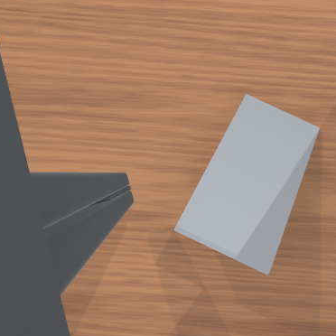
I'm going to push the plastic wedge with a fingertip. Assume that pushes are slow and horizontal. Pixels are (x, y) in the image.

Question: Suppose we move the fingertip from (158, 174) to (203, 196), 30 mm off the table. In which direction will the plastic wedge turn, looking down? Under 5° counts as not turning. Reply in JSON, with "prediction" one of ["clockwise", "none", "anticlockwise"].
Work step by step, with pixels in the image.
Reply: In the image, it goes mostly right.
The center of mass is at (248, 188). Projected to the push's height, it's at (246, 194).
The push's line passes below the center of mass.
Pushing right, below the center of mass, turns it counterclockwise.
Answer: {"prediction": "anticlockwise"}
